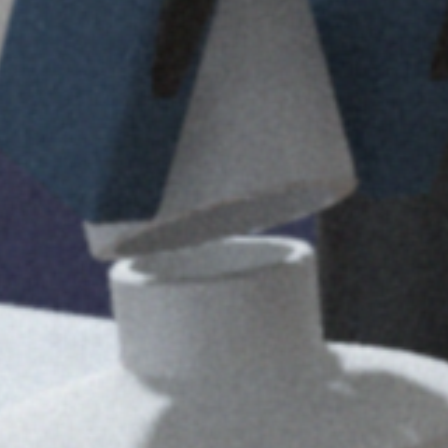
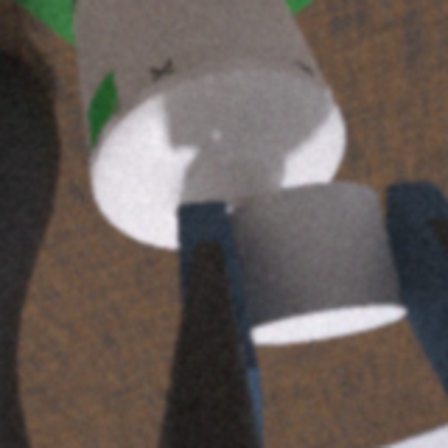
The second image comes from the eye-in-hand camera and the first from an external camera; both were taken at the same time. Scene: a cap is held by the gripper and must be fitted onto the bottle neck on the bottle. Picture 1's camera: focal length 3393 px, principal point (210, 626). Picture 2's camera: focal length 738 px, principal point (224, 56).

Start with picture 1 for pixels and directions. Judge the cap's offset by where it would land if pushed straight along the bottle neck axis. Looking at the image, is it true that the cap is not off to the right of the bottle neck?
No

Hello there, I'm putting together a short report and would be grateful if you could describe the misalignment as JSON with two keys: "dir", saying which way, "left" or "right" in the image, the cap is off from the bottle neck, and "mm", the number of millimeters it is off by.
{"dir": "right", "mm": 1.7}

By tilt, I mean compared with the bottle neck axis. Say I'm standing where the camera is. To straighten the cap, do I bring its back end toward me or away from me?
Toward

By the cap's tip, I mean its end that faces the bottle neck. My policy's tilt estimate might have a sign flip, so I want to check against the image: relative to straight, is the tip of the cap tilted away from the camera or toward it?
The tip is tilted toward the camera.

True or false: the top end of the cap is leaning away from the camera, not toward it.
True

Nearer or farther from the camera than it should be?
nearer

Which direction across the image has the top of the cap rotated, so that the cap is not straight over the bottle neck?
Left

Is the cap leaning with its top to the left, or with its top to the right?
Top to the left

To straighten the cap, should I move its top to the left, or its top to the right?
Top to the right
